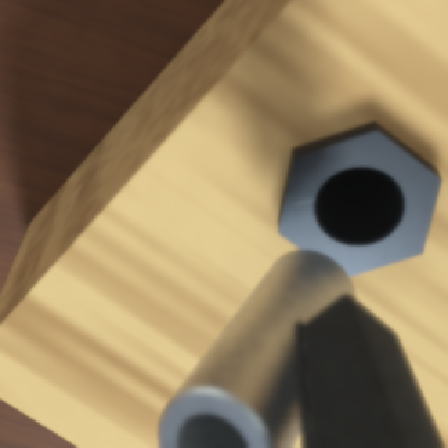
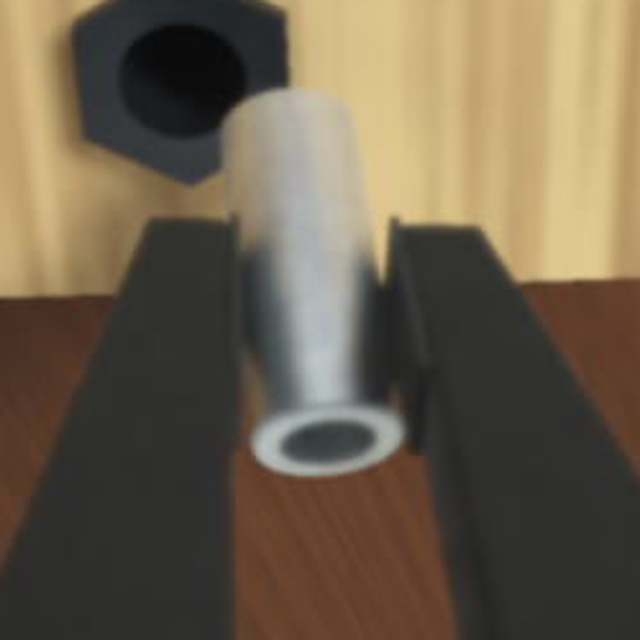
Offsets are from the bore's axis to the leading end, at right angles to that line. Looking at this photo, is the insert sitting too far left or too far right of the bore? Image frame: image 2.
It's sitting too far right.
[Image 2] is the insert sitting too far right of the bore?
yes
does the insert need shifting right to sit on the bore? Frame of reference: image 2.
no
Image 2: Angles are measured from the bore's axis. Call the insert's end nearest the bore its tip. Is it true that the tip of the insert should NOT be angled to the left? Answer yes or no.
yes
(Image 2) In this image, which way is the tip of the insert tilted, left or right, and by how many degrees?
Left, 7.6 degrees
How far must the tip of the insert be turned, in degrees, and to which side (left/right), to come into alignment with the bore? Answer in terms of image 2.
7.6 degrees, right
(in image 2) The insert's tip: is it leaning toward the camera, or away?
toward
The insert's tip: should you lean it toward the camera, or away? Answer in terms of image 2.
away
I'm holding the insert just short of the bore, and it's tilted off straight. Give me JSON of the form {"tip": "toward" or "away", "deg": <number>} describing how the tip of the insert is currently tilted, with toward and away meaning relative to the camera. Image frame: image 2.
{"tip": "toward", "deg": 23.1}
